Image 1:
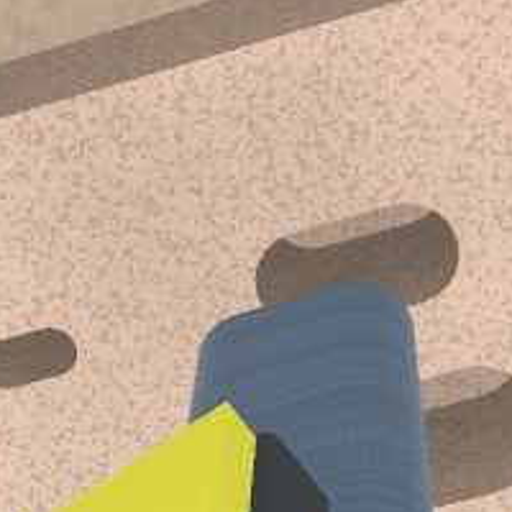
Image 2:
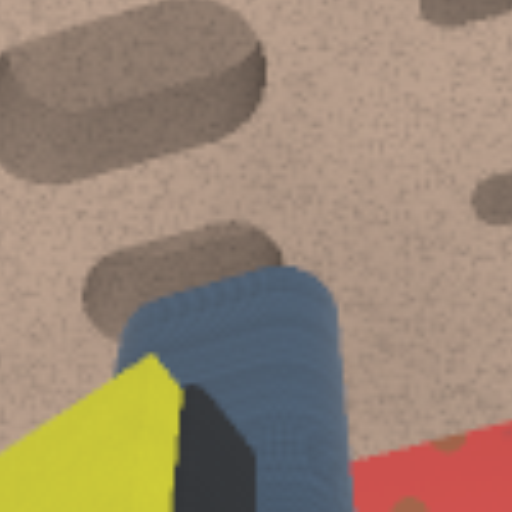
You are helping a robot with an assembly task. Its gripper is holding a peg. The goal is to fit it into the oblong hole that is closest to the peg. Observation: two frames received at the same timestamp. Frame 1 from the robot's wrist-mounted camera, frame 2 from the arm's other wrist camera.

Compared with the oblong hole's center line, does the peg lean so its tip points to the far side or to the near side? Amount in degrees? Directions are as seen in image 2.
1° to the far side
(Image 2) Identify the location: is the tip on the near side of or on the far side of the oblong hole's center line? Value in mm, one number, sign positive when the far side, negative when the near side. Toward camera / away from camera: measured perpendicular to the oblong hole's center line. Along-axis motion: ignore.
-3.0
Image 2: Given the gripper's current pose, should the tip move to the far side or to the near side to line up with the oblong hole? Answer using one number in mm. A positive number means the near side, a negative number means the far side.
-3.0
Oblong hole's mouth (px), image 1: (356, 268)
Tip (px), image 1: (305, 349)
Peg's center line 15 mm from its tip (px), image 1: (304, 404)
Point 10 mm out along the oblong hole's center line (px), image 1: (357, 296)
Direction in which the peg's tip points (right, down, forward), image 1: [0.00, -0.50, 0.87]
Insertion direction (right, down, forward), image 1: [0.00, -0.47, 0.88]
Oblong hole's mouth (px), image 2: (183, 284)
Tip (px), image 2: (228, 333)
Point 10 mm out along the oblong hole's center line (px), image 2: (179, 314)
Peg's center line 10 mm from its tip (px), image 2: (226, 367)
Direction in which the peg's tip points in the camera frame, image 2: [0.00, -0.45, 0.89]
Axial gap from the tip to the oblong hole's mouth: 21.4 mm
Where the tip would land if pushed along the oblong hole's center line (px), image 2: (231, 267)
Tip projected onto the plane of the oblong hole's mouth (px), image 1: (308, 285)
